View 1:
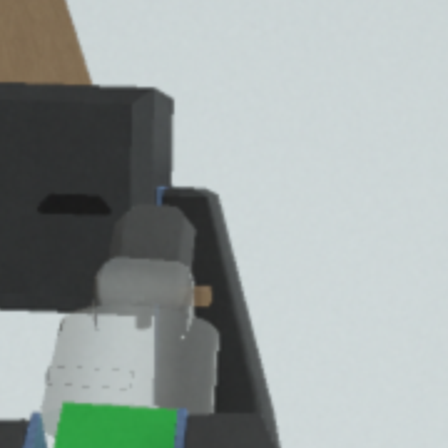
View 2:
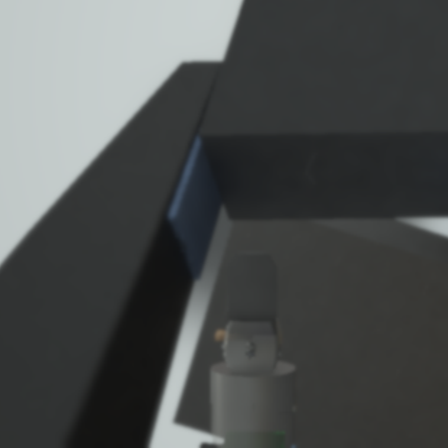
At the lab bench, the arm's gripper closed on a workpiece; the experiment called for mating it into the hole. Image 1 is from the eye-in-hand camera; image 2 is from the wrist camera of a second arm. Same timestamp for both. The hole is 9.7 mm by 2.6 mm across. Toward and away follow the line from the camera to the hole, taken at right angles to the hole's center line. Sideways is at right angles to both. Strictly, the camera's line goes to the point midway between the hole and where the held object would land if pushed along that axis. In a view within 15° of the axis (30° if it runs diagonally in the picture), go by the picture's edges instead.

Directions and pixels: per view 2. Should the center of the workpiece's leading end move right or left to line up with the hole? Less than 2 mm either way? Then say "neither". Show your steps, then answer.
Leading end at (252, 252), hole at (314, 154)
Gap along the axis ≈ 25.4 mm
Pushed straight in, it lands at (219, 157)
Its miss has a component of 92.1 px left
Scale that way ≈ 6.65 px/mm
Offset = 92.1 / 6.65 = 13.8 mm
So: right
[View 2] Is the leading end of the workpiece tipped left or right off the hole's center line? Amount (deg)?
right, 15 deg
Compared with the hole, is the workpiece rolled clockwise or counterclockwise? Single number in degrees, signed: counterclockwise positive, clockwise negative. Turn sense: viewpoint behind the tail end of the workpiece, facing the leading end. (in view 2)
-4
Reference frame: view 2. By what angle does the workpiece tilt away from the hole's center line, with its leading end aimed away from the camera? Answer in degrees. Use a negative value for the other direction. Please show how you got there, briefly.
Leading end at (252, 252)
30 mm back along its center line: (253, 402)
If it were straight, that would be at (282, 338)
The difference has a component of 62.4 px closer to the camera
At about 4.65 px/mm, that's 62.4 / 4.65 = 13.4 mm
Its tail end leans asin(13.4 / 30) = 27° that way, so its leading end points farther from the camera
So: 27
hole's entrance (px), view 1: (74, 204)
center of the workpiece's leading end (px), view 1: (157, 209)
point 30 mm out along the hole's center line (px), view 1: (13, 201)
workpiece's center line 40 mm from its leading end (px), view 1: (122, 443)
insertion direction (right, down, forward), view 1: [0.06, -0.17, 0.98]
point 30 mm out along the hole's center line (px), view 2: (338, 265)
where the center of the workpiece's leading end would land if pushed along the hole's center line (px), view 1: (188, 210)
